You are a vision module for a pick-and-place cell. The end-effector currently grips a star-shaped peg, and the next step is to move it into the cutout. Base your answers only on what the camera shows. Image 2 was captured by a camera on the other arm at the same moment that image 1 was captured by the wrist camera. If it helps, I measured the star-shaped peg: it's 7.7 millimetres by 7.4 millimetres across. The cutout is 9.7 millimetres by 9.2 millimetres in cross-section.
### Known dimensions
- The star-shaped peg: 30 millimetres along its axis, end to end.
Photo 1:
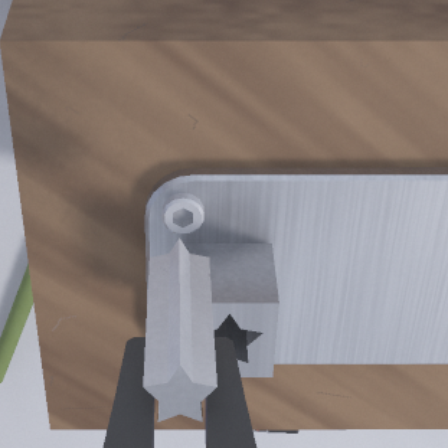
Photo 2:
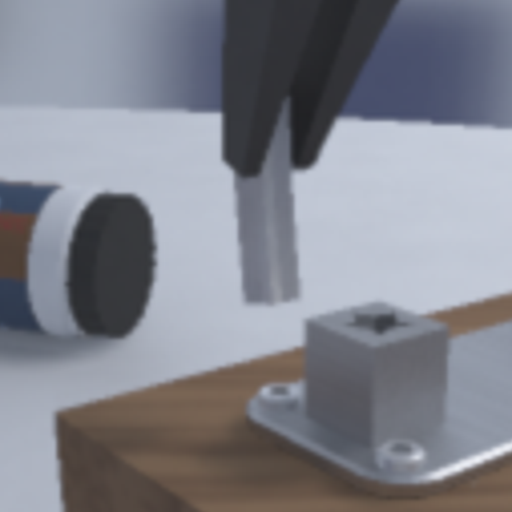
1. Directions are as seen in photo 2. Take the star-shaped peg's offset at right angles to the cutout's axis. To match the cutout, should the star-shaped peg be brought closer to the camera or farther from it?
Closer

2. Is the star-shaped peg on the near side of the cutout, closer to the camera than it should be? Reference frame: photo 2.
No

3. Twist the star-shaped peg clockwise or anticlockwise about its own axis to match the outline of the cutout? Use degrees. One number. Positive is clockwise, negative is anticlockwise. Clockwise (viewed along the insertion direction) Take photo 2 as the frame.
0

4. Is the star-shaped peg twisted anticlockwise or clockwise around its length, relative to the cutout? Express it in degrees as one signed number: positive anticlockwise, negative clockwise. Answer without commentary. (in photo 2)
0

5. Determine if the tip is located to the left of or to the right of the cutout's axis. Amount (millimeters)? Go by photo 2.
14 mm left

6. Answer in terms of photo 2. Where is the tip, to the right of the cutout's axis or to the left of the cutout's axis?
Left

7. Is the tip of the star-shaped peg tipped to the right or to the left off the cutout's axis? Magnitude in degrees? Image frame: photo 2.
6° right

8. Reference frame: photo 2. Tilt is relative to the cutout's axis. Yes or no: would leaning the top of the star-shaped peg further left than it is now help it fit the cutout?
no

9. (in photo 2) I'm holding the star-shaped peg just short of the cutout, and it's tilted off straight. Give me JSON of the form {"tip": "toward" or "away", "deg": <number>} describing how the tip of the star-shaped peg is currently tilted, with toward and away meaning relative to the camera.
{"tip": "toward", "deg": 7}
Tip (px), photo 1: (179, 266)
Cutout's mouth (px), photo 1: (228, 341)
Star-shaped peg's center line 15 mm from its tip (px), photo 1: (179, 325)
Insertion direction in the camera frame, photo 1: [0.00, -0.68, 0.74]
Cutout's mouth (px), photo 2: (377, 322)
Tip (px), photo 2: (272, 300)
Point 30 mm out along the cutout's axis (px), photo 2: (387, 94)
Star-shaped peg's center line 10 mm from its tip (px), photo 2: (266, 227)
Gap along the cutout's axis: 1 mm
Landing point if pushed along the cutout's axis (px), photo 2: (272, 306)
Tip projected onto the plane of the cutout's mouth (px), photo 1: (179, 262)
